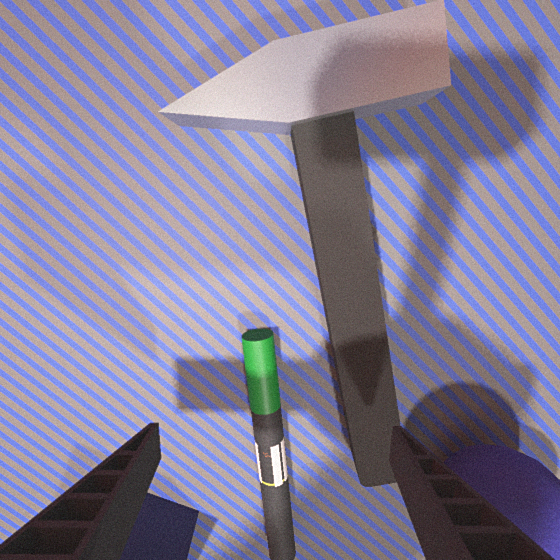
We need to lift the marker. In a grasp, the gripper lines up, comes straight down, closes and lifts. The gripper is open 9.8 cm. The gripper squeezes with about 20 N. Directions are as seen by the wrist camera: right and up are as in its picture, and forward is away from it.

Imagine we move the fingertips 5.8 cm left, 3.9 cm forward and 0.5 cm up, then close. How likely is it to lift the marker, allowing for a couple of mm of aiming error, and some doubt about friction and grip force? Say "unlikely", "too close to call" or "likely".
unlikely

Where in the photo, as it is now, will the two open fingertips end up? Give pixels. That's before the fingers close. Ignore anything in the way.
(77, 396) and (259, 399)

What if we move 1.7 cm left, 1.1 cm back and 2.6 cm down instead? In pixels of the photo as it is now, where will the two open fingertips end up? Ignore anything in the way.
(106, 519) and (355, 522)

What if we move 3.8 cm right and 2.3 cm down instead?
(250, 493) and (480, 496)
